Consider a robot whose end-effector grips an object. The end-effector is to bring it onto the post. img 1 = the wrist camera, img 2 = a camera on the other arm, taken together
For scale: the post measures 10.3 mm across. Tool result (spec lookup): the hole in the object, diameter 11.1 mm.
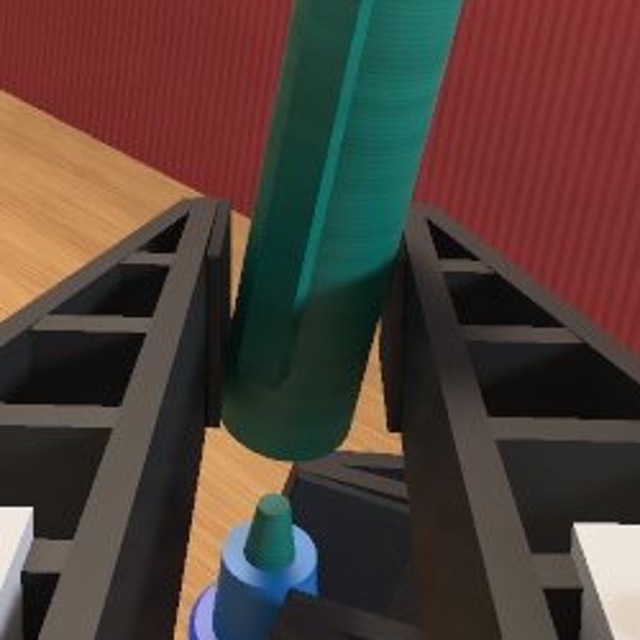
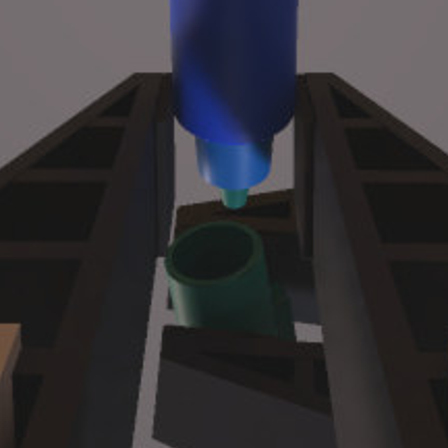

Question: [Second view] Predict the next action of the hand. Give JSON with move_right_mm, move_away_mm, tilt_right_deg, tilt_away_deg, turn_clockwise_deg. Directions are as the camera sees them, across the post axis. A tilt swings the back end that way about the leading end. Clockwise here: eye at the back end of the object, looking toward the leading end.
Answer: {"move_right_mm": 2.8, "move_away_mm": 0.1, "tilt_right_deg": -9, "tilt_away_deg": 6, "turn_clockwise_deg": 0}
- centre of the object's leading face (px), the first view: (284, 409)
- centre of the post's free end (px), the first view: (273, 504)
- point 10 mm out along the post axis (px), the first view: (281, 415)
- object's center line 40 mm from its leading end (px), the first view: (365, 50)
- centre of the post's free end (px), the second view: (234, 200)
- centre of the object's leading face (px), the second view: (212, 251)
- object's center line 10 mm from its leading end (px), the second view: (224, 312)
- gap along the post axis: 8.6 mm
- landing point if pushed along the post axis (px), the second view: (212, 200)
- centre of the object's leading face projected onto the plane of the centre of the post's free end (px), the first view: (277, 484)
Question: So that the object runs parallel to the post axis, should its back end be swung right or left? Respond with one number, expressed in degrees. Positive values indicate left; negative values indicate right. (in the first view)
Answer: +6
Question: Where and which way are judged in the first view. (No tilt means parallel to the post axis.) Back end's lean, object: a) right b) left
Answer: a
